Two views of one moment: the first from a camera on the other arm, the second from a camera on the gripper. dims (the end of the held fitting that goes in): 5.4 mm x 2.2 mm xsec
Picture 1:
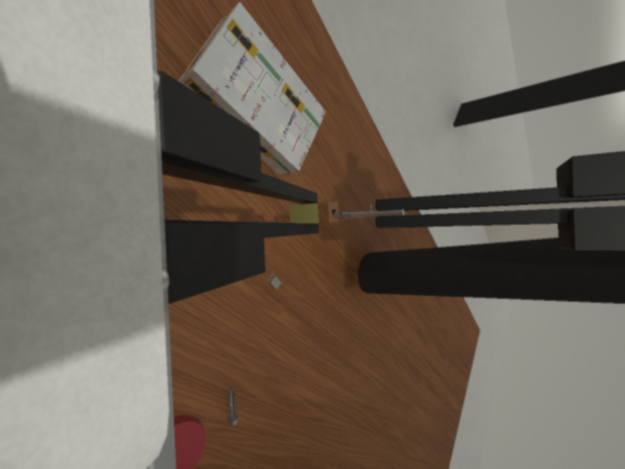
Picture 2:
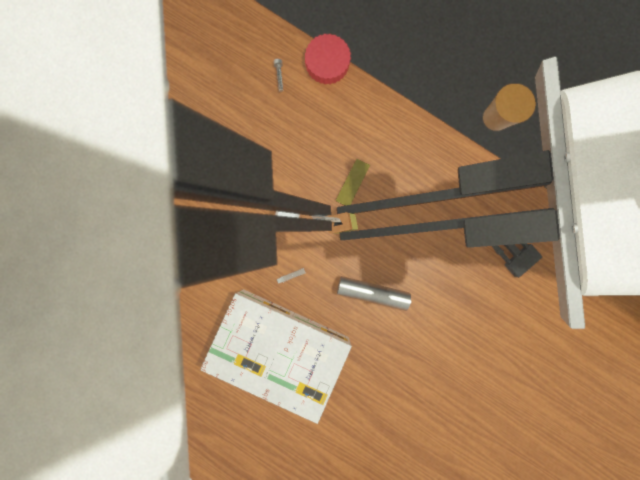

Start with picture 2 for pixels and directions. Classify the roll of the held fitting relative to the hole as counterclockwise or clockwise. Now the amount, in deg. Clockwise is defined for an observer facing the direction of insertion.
Unclear from this view: somewhere between 34 degrees clockwise and 5 degrees clockwise. I'd look again from closer, or from another side.
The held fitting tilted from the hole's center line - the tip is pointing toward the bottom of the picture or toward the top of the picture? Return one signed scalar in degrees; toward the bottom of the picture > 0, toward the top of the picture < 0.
0
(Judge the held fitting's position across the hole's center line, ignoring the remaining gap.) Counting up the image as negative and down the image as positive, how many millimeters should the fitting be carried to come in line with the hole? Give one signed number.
+2 mm
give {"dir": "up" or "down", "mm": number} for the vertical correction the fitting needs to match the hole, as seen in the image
{"dir": "down", "mm": 2}
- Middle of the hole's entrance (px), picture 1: (333, 212)
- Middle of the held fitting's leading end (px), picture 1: (335, 215)
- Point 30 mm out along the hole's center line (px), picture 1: (388, 209)
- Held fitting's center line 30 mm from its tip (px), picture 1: (390, 213)
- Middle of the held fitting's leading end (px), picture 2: (336, 219)
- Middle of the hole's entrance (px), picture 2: (337, 223)
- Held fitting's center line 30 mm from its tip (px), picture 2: (322, 218)
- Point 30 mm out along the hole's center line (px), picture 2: (323, 221)
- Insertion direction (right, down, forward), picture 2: [0.32, -0.03, 0.95]
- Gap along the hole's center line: 1 mm
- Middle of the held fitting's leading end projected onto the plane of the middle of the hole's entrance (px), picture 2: (337, 219)
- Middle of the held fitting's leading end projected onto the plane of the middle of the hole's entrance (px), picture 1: (334, 216)
